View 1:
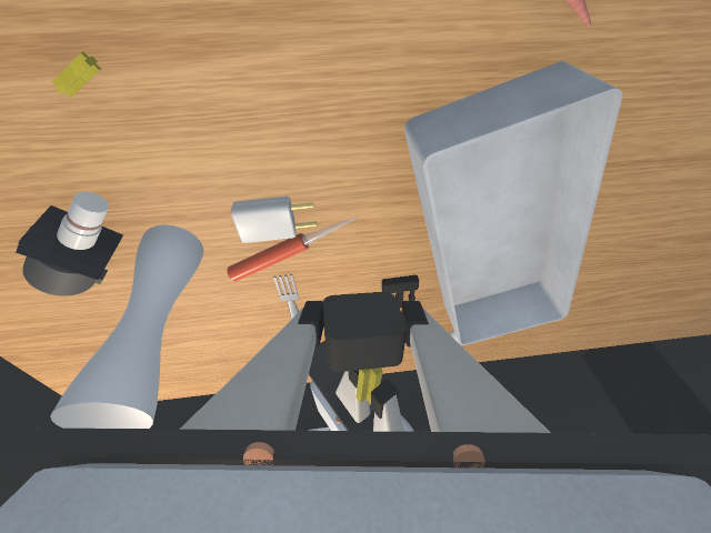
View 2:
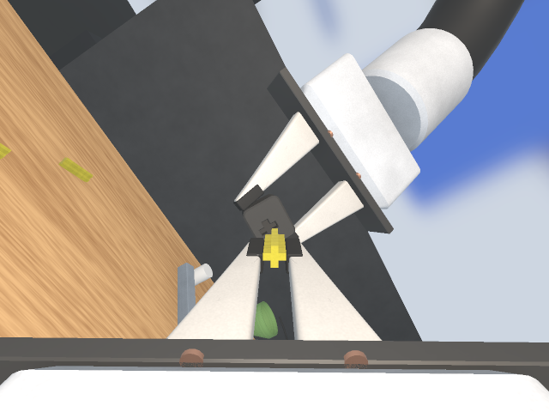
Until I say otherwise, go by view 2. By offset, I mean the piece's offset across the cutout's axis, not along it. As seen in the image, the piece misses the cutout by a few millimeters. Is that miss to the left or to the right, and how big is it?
To the right, 1.2 mm
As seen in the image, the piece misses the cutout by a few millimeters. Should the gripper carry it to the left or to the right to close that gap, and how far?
To the left, 1.2 mm
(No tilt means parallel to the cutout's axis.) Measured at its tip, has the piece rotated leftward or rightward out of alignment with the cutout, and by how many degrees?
Rightward, 10°
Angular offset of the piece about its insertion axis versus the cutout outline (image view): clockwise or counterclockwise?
clockwise
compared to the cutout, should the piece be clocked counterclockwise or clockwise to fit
counterclockwise
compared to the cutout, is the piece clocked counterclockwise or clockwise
clockwise
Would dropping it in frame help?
No
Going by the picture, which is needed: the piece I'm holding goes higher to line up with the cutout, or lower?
higher
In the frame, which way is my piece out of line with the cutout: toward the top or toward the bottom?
bottom
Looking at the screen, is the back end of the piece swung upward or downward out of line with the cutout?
downward
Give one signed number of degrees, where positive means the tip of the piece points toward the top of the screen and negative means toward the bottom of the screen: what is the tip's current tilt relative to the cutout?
6
